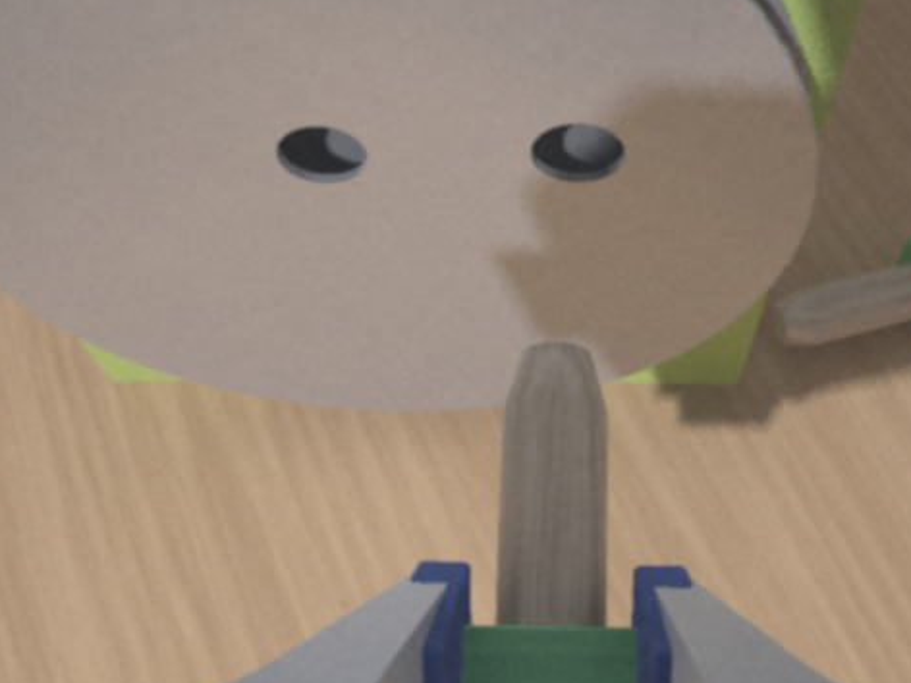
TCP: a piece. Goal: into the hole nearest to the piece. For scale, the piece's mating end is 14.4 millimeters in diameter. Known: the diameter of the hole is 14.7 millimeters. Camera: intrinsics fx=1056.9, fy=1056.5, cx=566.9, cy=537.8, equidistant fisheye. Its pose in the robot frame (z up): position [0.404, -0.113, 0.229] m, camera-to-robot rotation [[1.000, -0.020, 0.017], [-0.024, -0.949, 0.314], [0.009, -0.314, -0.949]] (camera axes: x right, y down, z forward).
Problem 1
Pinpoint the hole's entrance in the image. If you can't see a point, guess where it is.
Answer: (577, 153)

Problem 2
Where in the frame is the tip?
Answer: (556, 356)

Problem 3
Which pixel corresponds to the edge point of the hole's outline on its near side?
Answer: (578, 123)

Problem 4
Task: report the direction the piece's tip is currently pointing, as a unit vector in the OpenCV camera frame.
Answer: [0.01, -0.97, 0.26]

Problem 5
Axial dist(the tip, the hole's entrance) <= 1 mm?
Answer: no

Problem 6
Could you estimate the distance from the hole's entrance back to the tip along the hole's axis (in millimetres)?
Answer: 35.4

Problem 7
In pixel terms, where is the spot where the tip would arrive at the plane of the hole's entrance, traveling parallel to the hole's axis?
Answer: (561, 158)

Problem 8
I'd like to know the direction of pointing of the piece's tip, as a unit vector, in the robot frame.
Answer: [0.04, 1.00, 0.06]

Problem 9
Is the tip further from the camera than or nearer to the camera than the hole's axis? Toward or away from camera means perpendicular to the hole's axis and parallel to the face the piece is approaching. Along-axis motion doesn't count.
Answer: further

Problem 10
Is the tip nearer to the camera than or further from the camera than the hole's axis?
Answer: further

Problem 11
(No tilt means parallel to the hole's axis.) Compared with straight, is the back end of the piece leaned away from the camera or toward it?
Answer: Away from the camera

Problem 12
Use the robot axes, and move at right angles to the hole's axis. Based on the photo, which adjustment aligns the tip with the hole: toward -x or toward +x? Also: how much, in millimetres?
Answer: 2.6 mm +x

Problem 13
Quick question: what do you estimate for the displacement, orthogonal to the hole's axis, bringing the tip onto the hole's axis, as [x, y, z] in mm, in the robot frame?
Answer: [2.6, -0.1, 1.2]

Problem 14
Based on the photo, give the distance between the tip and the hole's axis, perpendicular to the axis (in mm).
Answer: 2.8
